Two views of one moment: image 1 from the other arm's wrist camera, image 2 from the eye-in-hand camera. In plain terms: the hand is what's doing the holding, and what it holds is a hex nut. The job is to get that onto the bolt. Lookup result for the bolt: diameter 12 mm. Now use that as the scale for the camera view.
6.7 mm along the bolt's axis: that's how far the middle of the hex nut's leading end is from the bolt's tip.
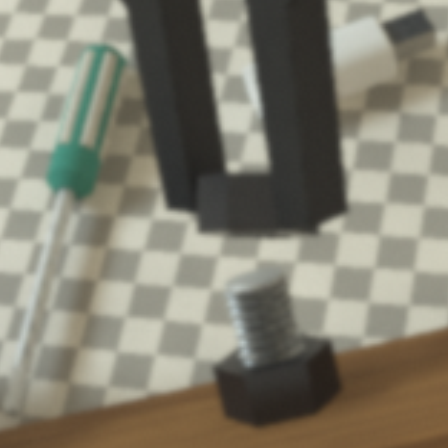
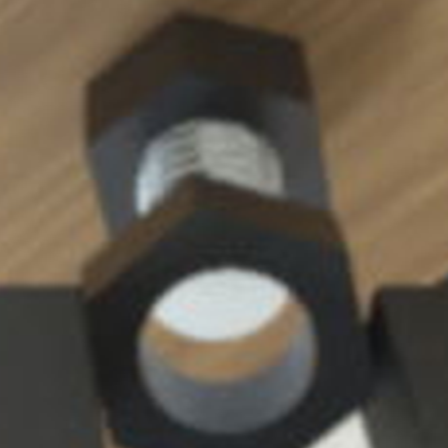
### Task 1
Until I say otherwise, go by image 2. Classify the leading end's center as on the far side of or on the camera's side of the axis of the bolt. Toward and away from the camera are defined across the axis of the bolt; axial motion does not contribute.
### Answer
camera's side
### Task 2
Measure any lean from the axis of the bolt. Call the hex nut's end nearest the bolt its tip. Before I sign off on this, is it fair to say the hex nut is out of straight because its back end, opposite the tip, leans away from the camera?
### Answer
No
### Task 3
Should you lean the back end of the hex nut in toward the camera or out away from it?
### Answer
away
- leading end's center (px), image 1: [258, 235]
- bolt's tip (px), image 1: [254, 277]
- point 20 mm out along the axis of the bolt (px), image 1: [229, 169]
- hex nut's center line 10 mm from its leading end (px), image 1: [259, 179]
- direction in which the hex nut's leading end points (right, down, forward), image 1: [-0.01, 1.00, -0.08]
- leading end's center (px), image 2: [220, 306]
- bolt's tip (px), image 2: [216, 287]
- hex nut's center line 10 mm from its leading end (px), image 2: [227, 352]
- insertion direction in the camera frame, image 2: [0.10, -0.67, 0.73]
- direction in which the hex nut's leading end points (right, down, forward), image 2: [0.14, -0.35, 0.93]
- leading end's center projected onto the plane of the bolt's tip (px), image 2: [216, 251]
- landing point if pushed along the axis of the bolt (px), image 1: [266, 270]
